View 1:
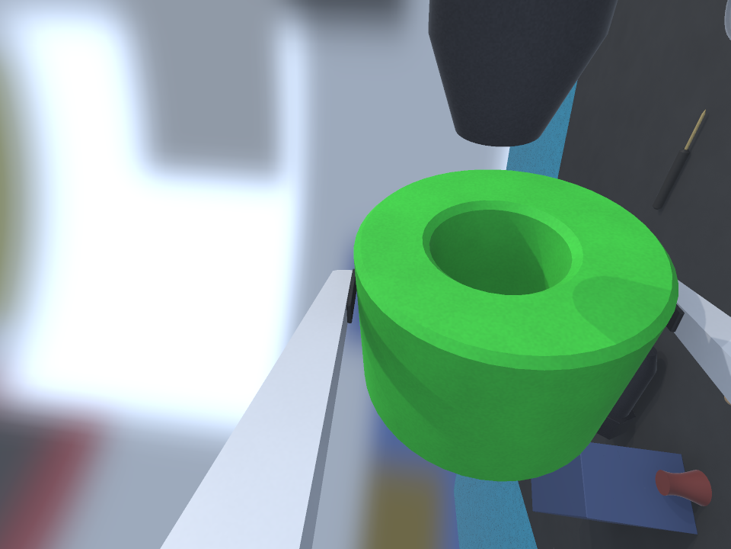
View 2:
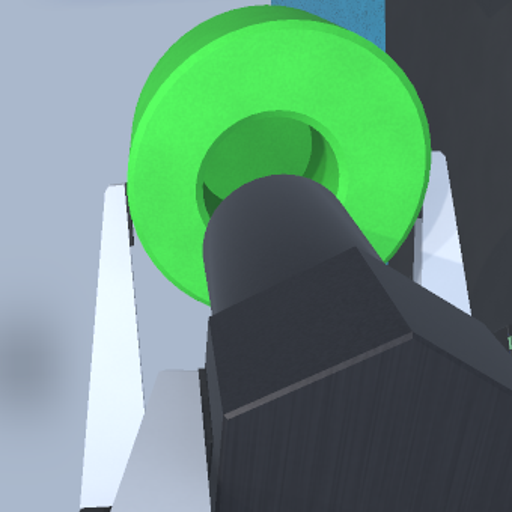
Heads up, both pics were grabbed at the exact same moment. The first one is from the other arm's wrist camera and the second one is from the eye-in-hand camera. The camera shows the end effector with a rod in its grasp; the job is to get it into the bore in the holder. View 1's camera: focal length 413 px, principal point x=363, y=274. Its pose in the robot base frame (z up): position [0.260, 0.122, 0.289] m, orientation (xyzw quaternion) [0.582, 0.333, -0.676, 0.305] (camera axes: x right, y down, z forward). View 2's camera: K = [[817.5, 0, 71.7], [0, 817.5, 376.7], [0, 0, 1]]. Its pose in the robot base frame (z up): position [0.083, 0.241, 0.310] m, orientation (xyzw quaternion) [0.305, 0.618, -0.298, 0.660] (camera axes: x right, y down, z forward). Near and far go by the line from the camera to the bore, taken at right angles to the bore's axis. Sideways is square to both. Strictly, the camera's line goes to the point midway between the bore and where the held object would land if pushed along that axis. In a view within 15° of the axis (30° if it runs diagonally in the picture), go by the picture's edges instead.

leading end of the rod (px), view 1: x=497, y=128
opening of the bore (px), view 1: x=499, y=241
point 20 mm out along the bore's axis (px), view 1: x=513, y=171
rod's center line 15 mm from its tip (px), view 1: x=510, y=51
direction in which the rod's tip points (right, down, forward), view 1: [0.05, 0.74, 0.67]
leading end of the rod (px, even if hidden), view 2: x=265, y=220
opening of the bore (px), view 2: x=271, y=187
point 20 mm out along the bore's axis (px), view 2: x=281, y=209
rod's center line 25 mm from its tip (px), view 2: x=280, y=256
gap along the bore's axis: 2.98 cm
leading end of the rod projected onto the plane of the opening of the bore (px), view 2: x=251, y=187
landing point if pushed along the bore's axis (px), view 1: x=479, y=239

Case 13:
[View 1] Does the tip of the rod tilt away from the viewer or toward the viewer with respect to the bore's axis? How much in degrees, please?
0°

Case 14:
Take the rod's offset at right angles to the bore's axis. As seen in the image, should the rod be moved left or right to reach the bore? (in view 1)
Right

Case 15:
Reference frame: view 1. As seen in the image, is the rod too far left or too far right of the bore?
Too far left

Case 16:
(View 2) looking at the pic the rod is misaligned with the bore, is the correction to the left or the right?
to the right

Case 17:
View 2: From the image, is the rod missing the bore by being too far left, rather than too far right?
Yes
